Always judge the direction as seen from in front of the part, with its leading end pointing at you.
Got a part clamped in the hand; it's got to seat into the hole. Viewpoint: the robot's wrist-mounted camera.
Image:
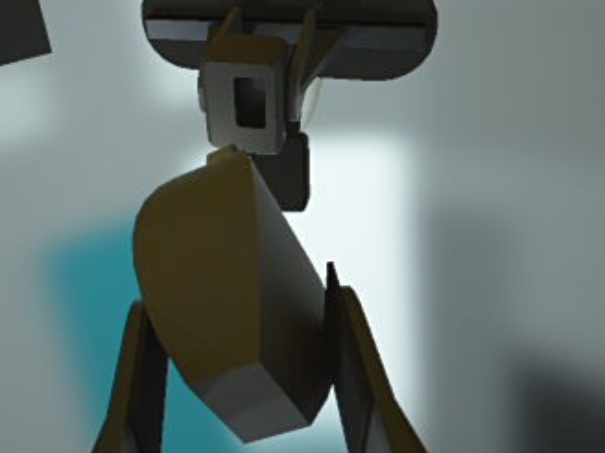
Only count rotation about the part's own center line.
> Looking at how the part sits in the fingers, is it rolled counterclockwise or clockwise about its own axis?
clockwise
